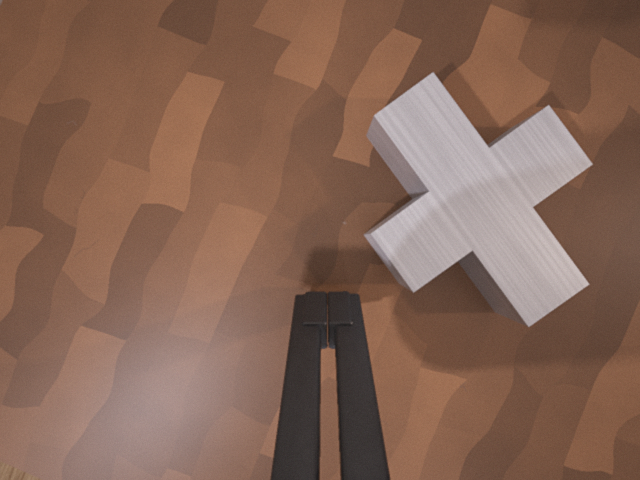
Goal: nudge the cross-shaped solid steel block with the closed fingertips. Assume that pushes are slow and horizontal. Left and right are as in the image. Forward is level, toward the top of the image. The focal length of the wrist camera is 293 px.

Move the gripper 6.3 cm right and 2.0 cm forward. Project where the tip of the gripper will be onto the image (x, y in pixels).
[482, 253]

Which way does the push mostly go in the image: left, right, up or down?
right

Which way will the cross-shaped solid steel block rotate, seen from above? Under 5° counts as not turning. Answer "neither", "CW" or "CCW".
CCW
